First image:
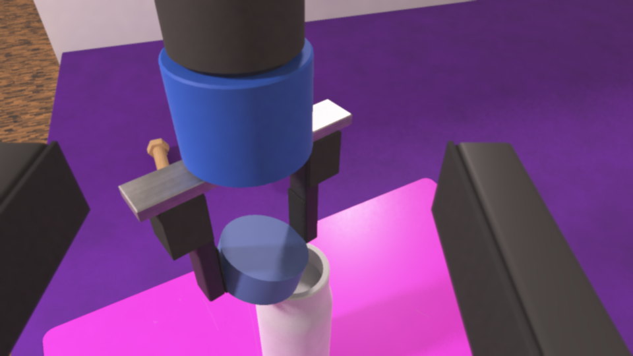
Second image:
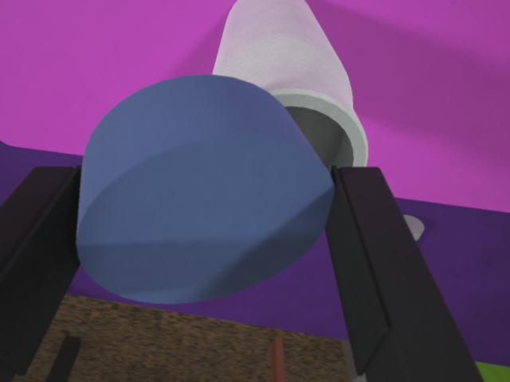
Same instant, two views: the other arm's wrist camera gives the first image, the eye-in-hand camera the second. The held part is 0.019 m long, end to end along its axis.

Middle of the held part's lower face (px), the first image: (257,269)
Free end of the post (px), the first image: (293,267)
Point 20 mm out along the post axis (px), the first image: (292,245)
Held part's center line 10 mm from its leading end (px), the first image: (261,257)
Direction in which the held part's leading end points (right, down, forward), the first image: [-0.31, 0.79, 0.53]
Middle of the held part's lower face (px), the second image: (200,174)
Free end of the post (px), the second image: (285,168)
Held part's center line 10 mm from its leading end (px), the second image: (209,205)
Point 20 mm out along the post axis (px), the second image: (292,223)
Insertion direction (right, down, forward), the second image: [0.00, -0.66, 0.76]
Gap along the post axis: 0.96 cm
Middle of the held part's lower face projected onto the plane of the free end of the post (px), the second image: (205,150)
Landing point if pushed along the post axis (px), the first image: (258,280)

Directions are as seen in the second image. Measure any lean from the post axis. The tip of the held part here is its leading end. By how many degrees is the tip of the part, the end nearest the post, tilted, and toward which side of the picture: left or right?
18° to the left

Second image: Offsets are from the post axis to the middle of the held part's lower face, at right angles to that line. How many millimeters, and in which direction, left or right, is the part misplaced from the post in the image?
20.6 mm, left

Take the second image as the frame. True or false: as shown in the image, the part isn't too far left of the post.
False

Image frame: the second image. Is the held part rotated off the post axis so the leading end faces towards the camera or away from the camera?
Towards

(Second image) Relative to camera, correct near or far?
Far

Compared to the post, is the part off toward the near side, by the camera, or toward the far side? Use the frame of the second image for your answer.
Toward the near side, 4.6 mm.

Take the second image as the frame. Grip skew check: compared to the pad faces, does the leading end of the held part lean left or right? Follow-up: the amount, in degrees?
17 degrees left

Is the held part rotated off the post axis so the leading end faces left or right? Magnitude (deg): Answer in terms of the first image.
18 degrees left

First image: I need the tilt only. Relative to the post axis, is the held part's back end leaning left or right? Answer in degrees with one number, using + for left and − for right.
-18
